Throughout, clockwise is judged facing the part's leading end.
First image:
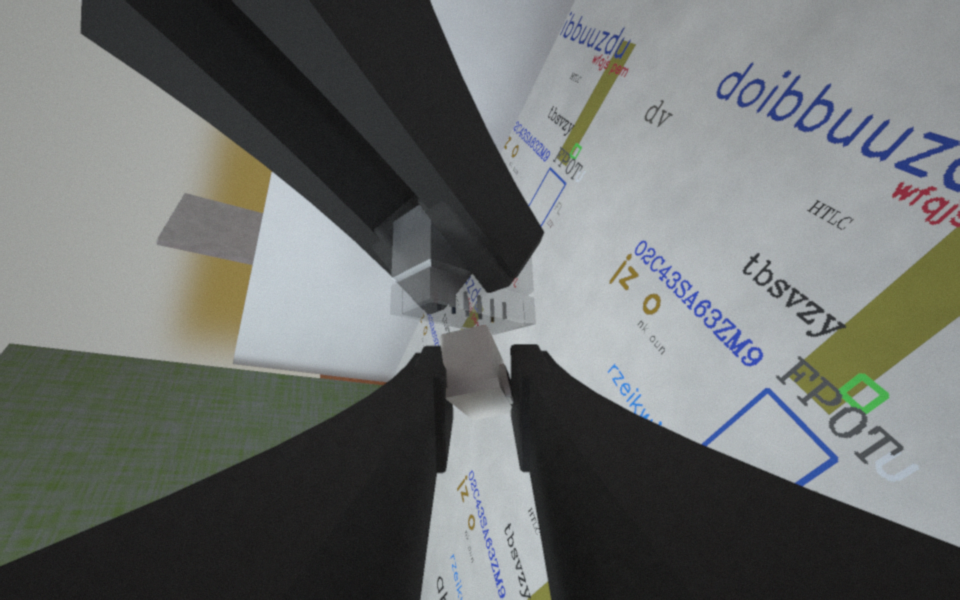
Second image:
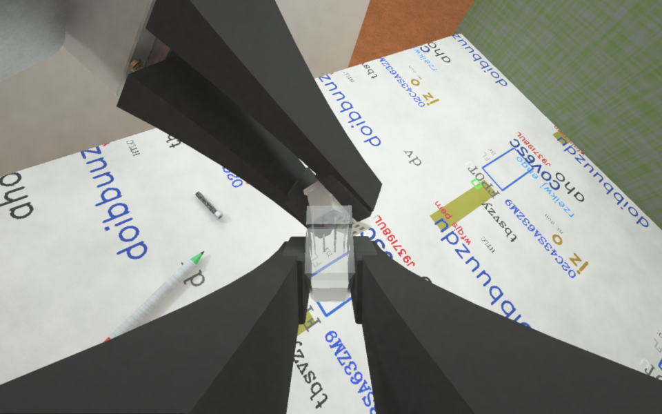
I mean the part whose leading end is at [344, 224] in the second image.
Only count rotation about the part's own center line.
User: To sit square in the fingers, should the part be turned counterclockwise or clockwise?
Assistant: counterclockwise
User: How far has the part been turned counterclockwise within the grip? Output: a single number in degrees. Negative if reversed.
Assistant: -10
